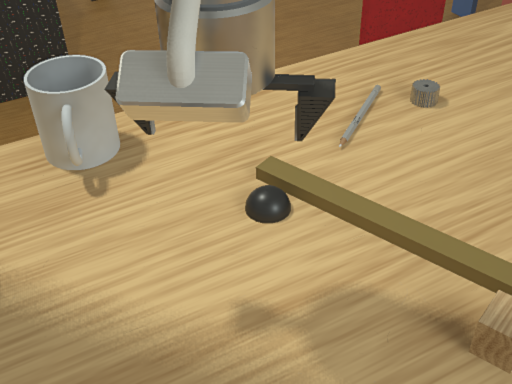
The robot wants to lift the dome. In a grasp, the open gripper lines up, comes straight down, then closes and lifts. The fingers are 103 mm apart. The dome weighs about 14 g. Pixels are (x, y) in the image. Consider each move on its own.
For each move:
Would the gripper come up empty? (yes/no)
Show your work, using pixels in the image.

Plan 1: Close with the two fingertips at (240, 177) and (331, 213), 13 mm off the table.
Way in: clear.
The fingers overlap it by 7 mm from their tips.
They meet a corner or a slope.
That's too steep for friction to hold.
Answer: yes

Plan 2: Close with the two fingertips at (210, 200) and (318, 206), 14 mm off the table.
Way in: clear.
The fingers overlap it by 8 mm from their tips.
They meet a corner or a slope.
That's too steep for friction to hold.
Answer: yes
